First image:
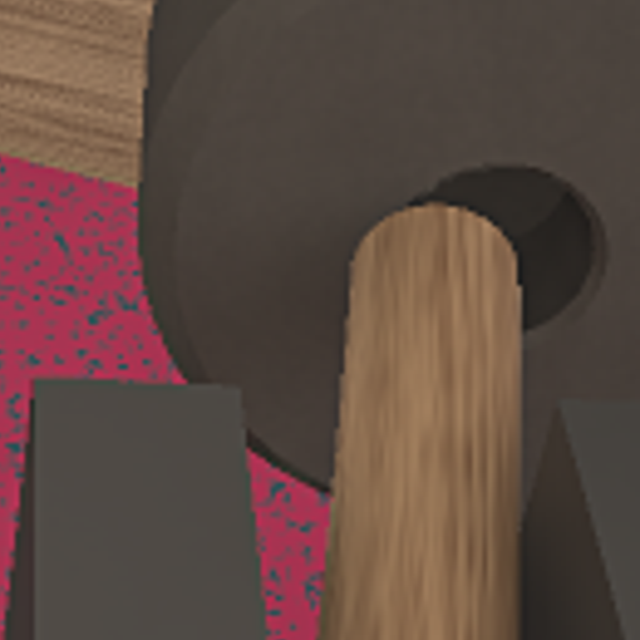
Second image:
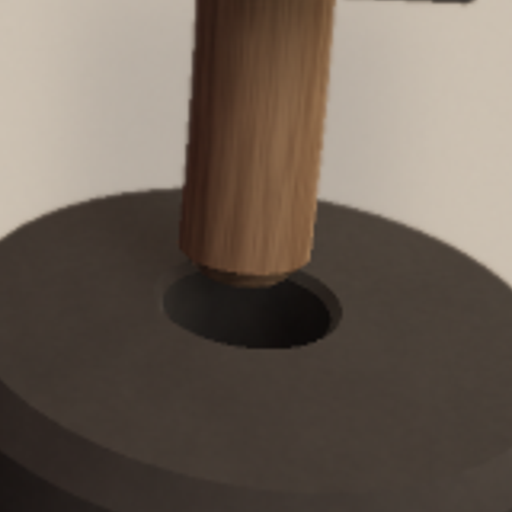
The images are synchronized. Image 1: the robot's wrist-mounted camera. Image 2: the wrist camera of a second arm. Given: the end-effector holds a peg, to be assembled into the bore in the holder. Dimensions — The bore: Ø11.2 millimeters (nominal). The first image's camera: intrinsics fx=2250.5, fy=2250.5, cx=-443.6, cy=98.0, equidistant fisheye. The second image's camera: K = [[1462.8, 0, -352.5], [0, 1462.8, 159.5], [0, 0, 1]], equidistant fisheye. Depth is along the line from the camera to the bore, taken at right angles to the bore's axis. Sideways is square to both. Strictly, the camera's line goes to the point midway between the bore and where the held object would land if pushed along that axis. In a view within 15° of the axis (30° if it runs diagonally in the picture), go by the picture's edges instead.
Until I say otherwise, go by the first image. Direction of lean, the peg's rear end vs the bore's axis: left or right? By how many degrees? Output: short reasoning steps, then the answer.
Tip at (435, 259)
20 mm back along its center line: (425, 507)
If it were straight, that would be at (463, 510)
The difference has a component of 37.0 px left
At about 21.28 px/mm, that's 37.0 / 21.28 = 1.7 mm
Its rear end leans asin(1.7 / 20) = 5° that way, so its tip points right
So: Left, 5 deg
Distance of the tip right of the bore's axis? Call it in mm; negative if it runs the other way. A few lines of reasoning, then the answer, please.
Tip at (435, 259), bore at (494, 262)
Gap along the axis ≈ 0.4 mm
Pushed straight in, it lands at (434, 255)
Its miss has a component of 58.6 px left
Scale that way ≈ 18.34 px/mm
Offset = 58.6 / 18.34 = 3.2 mm
So: -3.2
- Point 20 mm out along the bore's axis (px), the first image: (531, 512)
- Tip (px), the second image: (242, 269)
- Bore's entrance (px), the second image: (248, 299)
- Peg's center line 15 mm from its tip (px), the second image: (262, 47)
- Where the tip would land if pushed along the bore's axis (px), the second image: (241, 275)
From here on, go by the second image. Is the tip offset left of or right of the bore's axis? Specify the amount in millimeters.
Left, 0.7 mm
